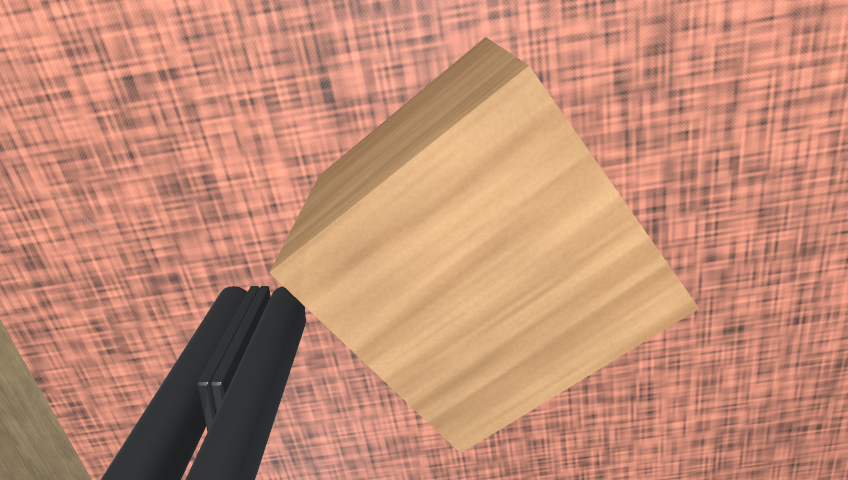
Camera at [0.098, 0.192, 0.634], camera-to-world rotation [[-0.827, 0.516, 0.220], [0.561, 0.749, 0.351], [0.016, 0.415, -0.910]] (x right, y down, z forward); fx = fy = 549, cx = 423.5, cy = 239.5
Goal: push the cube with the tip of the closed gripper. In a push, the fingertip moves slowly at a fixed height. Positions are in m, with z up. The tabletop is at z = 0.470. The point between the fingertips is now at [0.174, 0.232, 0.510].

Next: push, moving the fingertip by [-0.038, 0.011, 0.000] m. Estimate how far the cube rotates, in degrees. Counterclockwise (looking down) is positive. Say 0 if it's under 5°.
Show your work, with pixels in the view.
The push goes from [263, 309] to [406, 267].
In the view, it goes mostly right.
The center of mass is at [474, 229]. Projected to the push's height, it's at [477, 242].
The push's line passes through the center of mass.
Pushing right, through the center of mass, slides it with almost no turn.
Answer: 0

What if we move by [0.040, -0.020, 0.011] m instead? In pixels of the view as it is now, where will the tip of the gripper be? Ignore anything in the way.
[75, 352]

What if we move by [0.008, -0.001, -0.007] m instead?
[244, 307]
